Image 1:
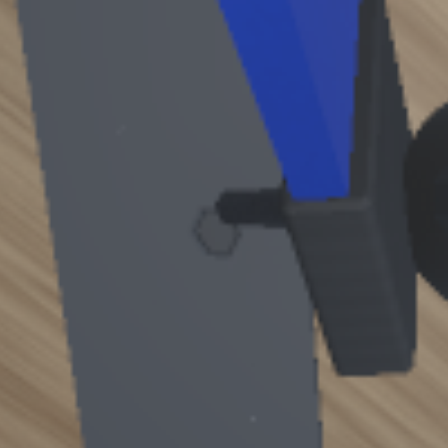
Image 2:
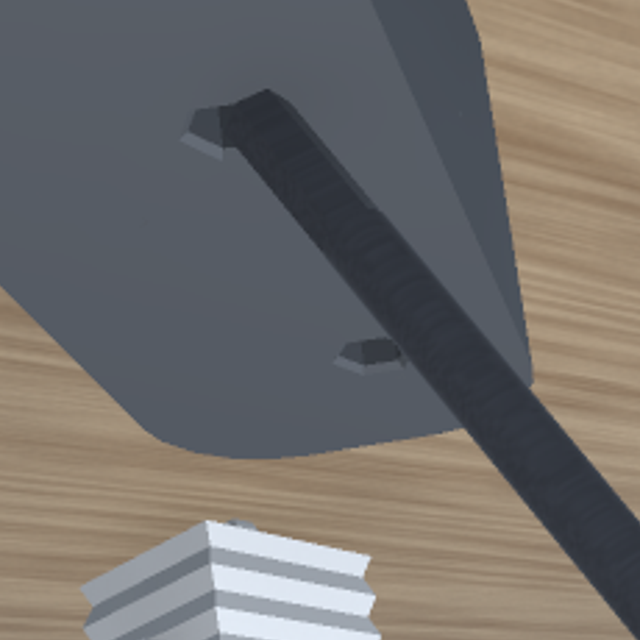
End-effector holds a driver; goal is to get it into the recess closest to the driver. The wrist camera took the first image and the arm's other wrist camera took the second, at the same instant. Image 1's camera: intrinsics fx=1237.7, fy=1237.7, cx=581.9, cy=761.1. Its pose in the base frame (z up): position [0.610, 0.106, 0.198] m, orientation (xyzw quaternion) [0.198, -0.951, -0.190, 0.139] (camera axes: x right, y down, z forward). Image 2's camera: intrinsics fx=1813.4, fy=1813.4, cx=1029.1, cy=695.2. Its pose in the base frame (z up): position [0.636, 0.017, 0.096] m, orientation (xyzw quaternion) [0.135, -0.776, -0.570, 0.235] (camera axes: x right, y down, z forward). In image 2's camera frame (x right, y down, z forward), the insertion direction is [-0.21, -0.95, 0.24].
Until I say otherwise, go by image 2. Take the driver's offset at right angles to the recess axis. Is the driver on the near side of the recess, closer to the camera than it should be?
Yes
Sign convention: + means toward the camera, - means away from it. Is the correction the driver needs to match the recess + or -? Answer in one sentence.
The correction is -.
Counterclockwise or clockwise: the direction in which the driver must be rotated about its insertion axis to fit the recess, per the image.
counterclockwise
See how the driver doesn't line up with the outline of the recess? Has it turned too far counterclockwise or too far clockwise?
clockwise
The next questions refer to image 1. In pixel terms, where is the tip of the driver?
(230, 208)
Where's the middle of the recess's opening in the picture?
(215, 232)
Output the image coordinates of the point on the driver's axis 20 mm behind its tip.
(308, 208)
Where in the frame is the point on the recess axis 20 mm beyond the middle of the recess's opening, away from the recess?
(201, 239)
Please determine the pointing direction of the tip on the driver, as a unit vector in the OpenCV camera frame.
[-0.63, -0.32, 0.71]
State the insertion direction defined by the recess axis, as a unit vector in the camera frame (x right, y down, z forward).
[-0.19, -0.42, 0.89]
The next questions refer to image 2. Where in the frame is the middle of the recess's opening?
(232, 132)
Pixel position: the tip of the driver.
(255, 114)
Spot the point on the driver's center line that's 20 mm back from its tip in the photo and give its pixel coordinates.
(460, 364)
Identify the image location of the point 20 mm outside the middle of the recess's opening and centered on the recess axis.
(270, 445)
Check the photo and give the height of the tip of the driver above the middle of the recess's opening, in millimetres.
0.9
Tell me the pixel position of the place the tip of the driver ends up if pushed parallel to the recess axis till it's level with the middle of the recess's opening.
(253, 100)
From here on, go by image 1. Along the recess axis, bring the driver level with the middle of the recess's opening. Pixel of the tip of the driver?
(230, 208)
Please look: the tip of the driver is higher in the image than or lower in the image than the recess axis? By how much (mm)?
2.7 mm higher
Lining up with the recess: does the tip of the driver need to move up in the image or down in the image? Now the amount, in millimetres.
2.7 mm down
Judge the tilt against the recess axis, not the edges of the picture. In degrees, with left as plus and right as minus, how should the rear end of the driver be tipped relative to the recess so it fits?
+27.8°
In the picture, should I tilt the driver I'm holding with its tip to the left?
No
